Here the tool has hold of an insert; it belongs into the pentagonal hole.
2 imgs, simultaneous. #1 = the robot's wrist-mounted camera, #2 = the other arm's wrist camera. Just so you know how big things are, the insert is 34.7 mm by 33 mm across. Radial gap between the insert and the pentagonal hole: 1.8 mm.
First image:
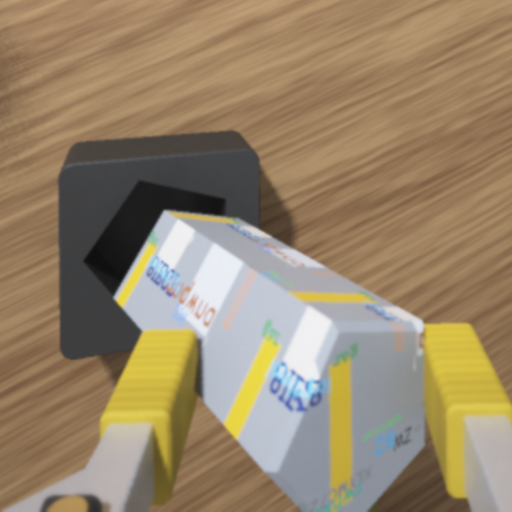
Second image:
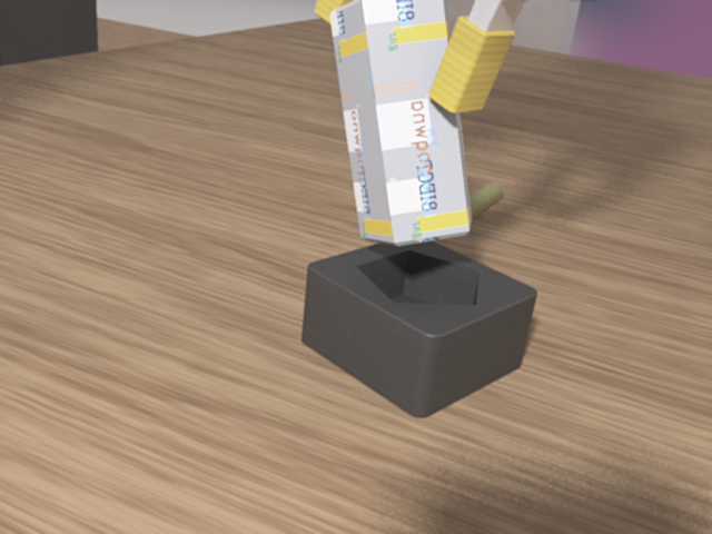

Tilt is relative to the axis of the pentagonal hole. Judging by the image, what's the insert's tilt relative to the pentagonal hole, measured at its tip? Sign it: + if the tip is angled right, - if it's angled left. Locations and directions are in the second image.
15.7°

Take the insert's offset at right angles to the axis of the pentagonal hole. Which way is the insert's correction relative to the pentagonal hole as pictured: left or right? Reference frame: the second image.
Right

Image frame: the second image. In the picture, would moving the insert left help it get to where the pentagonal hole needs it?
No

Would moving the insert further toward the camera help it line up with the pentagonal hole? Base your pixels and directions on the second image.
Yes

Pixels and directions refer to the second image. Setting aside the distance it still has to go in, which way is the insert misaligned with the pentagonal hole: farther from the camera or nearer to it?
Farther

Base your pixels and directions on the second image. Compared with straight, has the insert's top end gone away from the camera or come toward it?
Away

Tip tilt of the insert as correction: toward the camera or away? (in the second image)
As correction, the tip should be tilted 12.3° away from the camera.
